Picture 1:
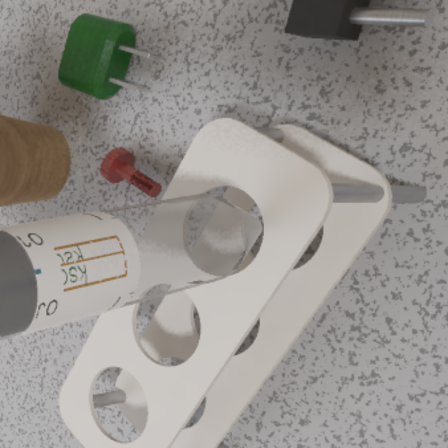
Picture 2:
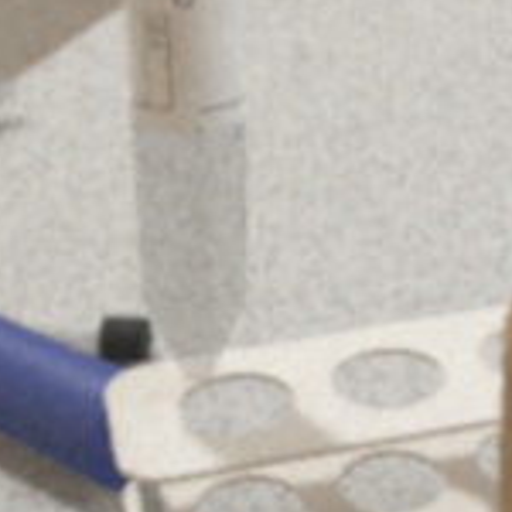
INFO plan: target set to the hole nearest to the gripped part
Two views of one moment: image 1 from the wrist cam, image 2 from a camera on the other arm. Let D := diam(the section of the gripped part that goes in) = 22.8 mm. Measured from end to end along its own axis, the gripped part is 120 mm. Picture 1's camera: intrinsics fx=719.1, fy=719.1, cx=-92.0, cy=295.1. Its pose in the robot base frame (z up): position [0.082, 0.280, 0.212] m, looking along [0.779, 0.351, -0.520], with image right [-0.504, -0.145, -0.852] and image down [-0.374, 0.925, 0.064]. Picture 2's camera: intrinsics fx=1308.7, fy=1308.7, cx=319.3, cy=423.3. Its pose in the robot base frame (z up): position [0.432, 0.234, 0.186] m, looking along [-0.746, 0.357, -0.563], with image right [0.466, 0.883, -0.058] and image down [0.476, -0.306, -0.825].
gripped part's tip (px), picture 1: [252, 227]
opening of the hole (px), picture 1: [221, 231]
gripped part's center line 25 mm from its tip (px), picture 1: [194, 240]
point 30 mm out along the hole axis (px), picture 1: [150, 233]
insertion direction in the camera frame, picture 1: [0.85, -0.06, 0.52]
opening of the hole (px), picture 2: [236, 403]
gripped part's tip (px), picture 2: [198, 377]
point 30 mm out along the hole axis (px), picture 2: [223, 283]
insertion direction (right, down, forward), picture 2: [0.06, 0.82, 0.56]
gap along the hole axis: 3 mm
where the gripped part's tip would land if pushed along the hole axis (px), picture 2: [199, 387]
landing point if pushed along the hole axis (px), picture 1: [258, 227]

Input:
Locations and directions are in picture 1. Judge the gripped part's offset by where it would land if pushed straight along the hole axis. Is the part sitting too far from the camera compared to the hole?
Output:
No

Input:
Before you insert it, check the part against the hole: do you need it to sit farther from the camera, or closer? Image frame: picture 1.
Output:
Farther

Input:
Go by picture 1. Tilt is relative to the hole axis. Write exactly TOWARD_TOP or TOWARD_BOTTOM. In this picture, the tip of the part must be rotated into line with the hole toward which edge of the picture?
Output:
TOWARD_BOTTOM

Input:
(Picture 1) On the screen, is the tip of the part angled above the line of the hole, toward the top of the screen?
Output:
Yes

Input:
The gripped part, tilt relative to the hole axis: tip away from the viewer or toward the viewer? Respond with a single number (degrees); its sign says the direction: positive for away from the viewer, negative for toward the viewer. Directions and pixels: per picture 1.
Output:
1

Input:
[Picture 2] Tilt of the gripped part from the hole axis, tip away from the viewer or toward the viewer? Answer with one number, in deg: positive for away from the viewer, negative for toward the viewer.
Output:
-5

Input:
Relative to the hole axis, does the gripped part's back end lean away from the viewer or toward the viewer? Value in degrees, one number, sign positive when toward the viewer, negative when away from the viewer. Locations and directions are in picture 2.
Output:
-5
